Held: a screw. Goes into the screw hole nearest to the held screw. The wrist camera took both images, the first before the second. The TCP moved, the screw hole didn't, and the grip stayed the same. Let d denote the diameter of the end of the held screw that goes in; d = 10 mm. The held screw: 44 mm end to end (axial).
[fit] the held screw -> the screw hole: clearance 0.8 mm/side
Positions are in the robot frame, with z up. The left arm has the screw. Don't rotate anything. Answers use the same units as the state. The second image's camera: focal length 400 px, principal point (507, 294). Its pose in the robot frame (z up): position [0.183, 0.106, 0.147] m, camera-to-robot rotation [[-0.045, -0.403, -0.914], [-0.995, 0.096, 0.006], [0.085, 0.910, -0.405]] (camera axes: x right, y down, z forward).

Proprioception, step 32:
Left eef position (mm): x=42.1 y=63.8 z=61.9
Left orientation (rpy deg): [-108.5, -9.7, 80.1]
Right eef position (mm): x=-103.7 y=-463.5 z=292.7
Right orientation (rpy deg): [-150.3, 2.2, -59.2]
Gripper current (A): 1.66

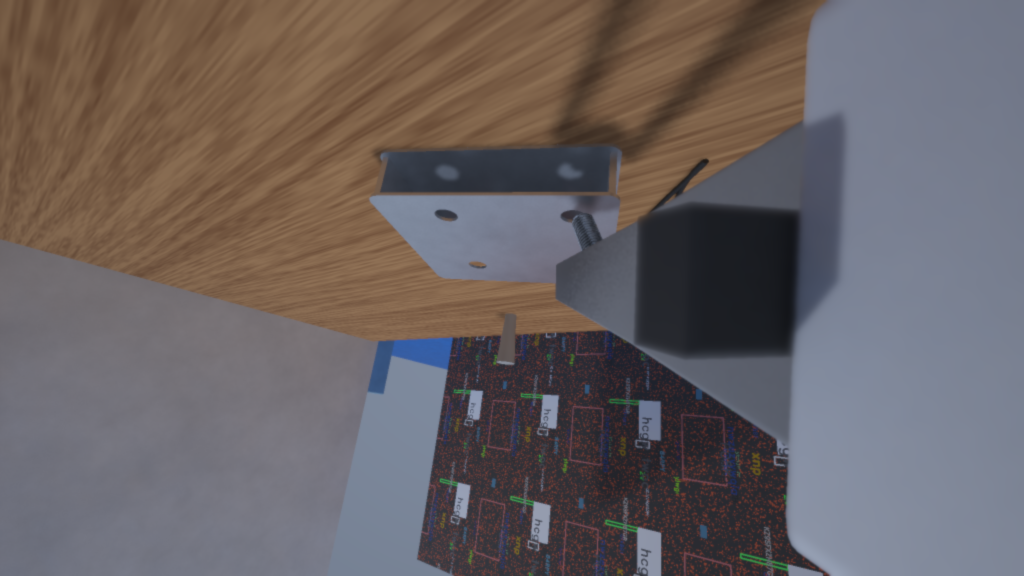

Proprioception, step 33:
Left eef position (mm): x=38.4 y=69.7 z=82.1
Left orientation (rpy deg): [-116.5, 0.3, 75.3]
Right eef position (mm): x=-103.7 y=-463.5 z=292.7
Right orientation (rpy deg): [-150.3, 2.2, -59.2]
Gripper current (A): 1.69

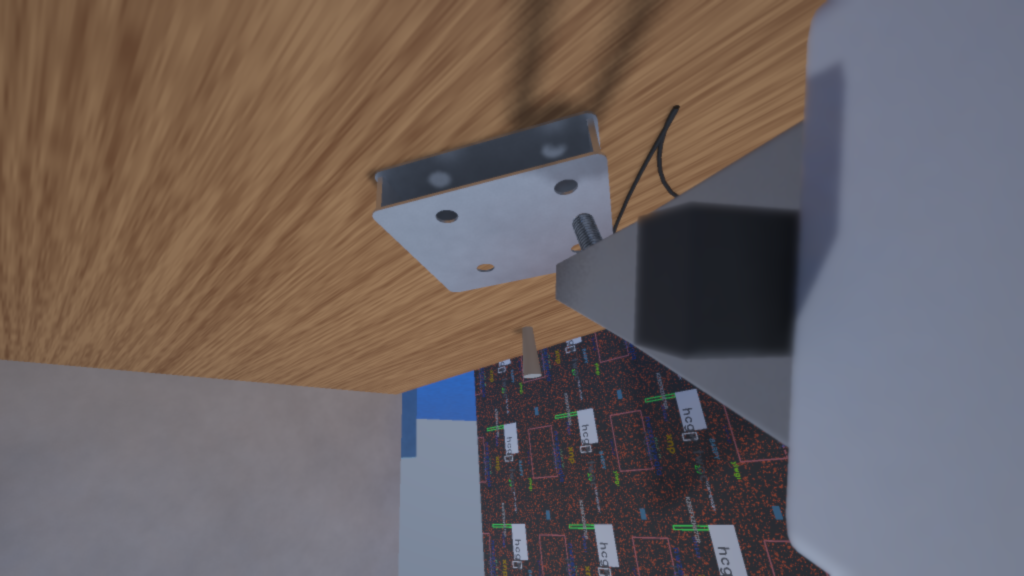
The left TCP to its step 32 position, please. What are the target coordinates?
x=42.1 y=63.8 z=61.9
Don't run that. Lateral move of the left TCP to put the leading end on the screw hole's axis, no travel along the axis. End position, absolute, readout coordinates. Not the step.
x=34.0 y=73.3 z=82.1
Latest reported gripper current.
1.69 A
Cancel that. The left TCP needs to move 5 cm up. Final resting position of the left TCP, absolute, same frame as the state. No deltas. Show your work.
Now at x=38.4 y=69.7 z=82.1
Move by x=0.0 y=0.0 z=50.0
x: 38.4 + 0.0 = 38.4
y: 69.7 + 0.0 = 69.7
z: 82.1 + 50.0 = 132.1
Final answer: x=38.4 y=69.7 z=132.1
